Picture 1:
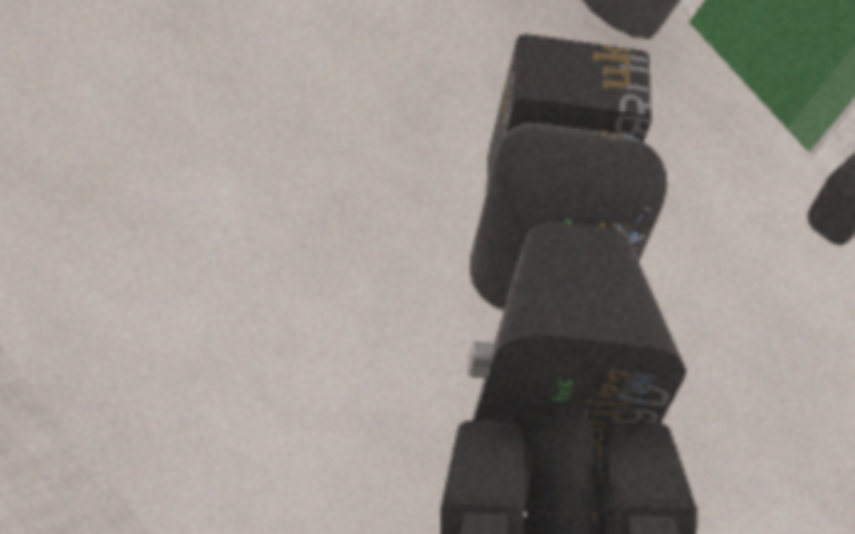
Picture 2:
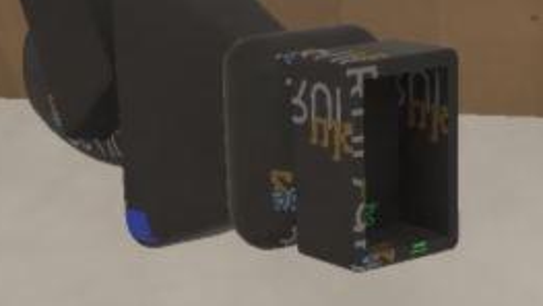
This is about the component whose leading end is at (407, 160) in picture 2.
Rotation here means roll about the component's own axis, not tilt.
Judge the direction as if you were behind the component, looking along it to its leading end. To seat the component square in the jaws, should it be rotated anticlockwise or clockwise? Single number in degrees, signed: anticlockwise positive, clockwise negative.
10
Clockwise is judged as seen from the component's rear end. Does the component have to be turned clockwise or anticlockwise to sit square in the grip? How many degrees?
Anticlockwise, 10 degrees
